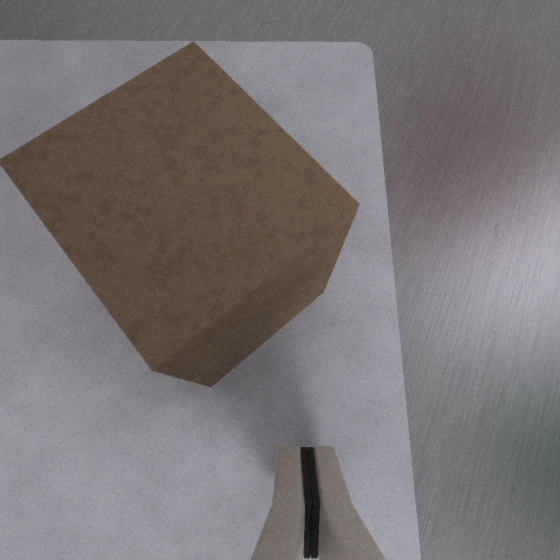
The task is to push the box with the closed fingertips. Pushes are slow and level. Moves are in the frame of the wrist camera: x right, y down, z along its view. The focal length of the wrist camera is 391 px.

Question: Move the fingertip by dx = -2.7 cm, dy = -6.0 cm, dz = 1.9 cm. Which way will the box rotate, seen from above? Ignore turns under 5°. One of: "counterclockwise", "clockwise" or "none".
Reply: none

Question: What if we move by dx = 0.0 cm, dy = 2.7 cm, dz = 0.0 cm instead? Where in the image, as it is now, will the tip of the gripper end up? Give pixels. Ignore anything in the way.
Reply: (306, 551)
